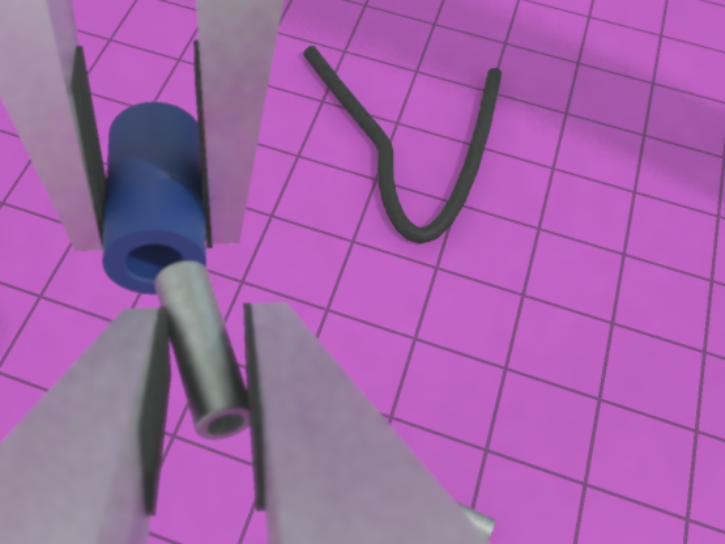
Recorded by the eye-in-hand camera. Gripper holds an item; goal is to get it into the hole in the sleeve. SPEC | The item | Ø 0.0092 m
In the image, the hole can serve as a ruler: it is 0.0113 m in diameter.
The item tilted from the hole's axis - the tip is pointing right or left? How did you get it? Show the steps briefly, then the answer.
Tip at (181, 279)
20 mm back along its center line: (211, 377)
If it were straight, that would be at (183, 382)
The difference has a component of 28.2 px right
At about 6.45 px/mm, that's 28.2 / 6.45 = 4.4 mm
Its tail end leans asin(4.4 / 20) = 13° that way, so its tip points left
So: Left
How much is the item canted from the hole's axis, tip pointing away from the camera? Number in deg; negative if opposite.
2
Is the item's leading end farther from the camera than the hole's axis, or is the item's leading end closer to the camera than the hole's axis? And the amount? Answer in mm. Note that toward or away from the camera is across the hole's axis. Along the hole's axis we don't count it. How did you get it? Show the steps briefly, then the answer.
Tip at (181, 279), hole at (154, 263)
Gap along the axis ≈ 16.9 mm
Pushed straight in, it lands at (180, 204)
Its miss has a component of 59.2 px closer to the camera
Scale that way ≈ 3.48 px/mm
Offset = 59.2 / 3.48 = 17.0 mm
So: 17.0 mm closer
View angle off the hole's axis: 52°
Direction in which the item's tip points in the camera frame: [-0.27, -0.77, 0.57]
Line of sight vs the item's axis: 52°
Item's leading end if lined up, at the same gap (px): (154, 336)
